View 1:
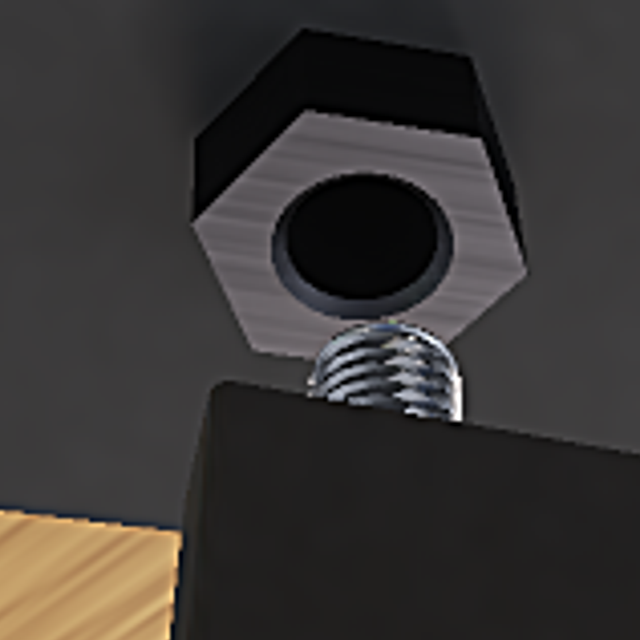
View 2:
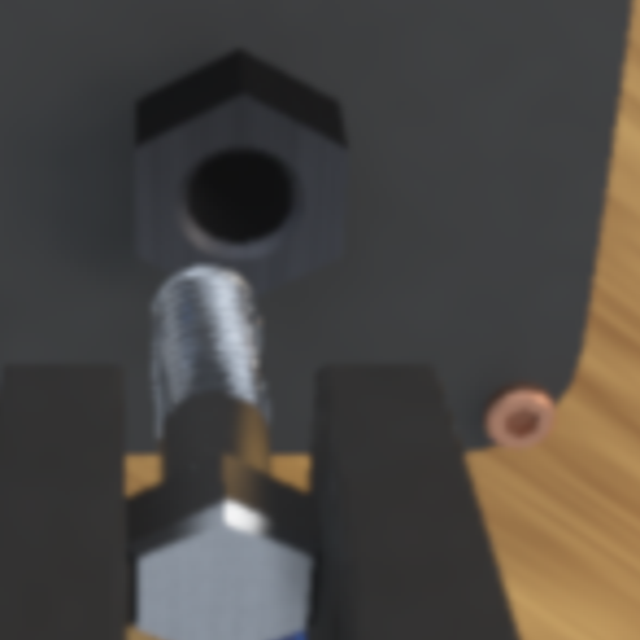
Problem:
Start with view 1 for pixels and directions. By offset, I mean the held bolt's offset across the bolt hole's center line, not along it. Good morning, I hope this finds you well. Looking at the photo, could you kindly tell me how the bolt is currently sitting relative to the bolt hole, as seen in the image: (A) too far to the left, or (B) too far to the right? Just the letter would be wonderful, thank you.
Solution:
B
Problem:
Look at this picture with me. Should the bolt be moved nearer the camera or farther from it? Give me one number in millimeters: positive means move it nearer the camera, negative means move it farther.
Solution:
-3.2 mm
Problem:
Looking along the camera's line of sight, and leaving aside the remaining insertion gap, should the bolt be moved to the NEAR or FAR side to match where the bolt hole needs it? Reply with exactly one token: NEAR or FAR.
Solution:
FAR
